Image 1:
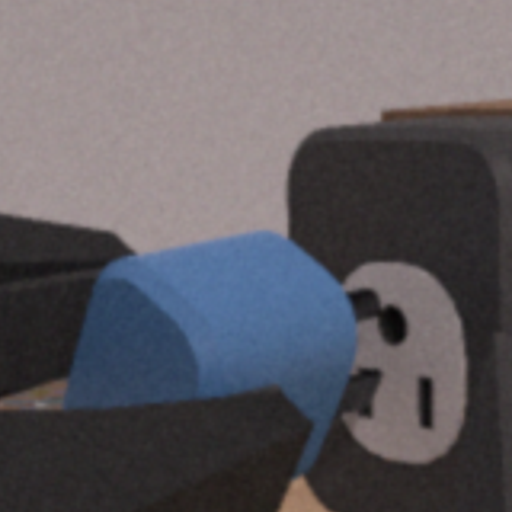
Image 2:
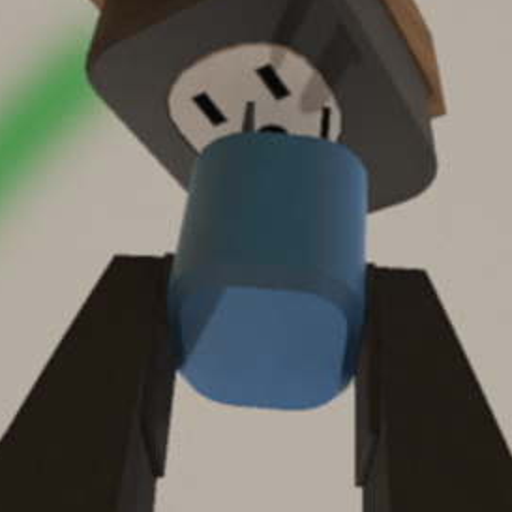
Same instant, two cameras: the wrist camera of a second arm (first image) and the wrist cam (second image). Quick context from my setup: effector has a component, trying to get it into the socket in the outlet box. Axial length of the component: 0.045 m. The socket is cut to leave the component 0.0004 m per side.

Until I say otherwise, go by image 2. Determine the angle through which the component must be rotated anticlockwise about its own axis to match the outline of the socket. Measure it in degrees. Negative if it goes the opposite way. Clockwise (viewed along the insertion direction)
30
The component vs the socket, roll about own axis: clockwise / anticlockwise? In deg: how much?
Clockwise, 30°
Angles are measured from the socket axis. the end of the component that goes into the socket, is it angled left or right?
right
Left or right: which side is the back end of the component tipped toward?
Left
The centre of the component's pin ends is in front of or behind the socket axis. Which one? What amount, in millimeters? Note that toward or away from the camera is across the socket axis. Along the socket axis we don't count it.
Behind, 2.0 mm
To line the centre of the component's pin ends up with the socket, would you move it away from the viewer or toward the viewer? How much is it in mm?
Toward, 2.0 mm
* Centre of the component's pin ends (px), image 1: (358, 334)
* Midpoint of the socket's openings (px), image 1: (393, 364)
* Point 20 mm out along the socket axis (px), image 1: (295, 386)
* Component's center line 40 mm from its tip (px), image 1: (157, 390)
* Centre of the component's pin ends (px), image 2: (287, 138)
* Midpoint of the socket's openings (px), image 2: (255, 115)
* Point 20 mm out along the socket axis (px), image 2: (251, 197)
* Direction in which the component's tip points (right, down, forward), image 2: [0.06, -0.83, 0.55]
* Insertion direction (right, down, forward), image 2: [0.00, -0.84, 0.55]
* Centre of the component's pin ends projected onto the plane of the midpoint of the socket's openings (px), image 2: (287, 125)
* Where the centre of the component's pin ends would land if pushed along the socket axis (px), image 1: (374, 331)
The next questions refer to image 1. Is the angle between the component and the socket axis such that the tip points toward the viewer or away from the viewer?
Away
